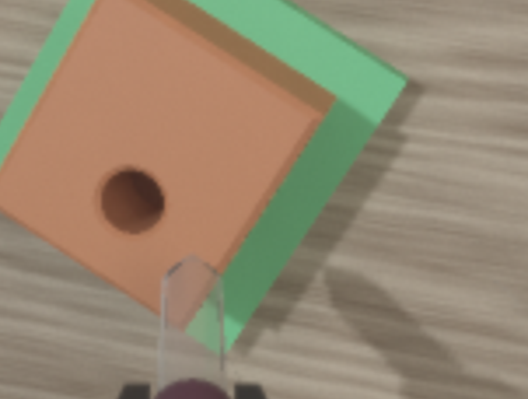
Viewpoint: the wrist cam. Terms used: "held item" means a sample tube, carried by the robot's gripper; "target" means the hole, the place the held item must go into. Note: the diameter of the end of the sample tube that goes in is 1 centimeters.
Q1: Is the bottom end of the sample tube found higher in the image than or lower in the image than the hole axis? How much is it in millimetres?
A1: lower, 6.5 mm

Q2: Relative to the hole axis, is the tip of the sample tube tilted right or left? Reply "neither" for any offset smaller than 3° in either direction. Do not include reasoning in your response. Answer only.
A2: left

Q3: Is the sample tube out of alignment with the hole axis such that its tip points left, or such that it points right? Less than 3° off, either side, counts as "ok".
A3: left

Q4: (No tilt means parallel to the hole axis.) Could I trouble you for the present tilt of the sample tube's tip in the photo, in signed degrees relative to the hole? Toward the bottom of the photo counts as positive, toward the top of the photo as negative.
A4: -14°

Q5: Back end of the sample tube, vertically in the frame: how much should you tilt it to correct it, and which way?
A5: 14°, up

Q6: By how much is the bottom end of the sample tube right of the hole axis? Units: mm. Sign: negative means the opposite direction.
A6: +13.9
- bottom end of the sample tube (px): (192, 260)
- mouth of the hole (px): (130, 203)
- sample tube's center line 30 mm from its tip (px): (192, 357)
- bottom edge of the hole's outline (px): (131, 235)
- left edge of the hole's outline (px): (99, 202)
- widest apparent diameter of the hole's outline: 66 px
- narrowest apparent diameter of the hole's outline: 62 px
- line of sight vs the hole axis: 19°
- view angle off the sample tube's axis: 29°
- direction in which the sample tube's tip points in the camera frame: [0.00, -0.47, 0.89]
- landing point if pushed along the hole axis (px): (206, 242)
